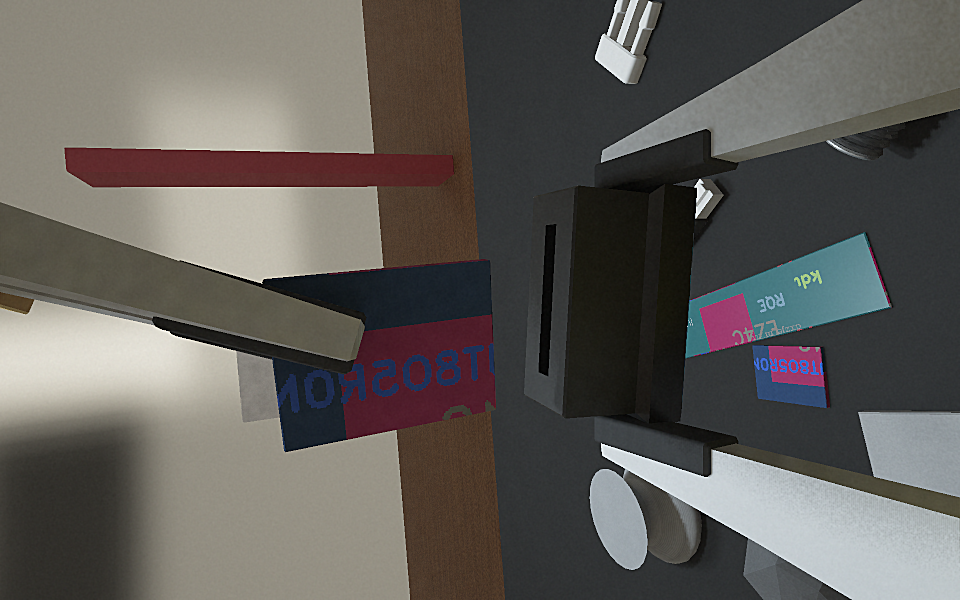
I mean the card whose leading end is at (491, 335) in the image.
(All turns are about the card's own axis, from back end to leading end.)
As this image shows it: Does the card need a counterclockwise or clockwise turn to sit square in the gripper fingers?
counterclockwise
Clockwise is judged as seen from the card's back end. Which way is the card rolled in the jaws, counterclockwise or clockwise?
clockwise
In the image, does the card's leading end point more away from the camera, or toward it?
away
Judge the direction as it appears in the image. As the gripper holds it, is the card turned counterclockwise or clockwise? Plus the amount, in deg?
18 degrees clockwise
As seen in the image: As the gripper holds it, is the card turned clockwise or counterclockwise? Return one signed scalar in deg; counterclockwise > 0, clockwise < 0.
-18
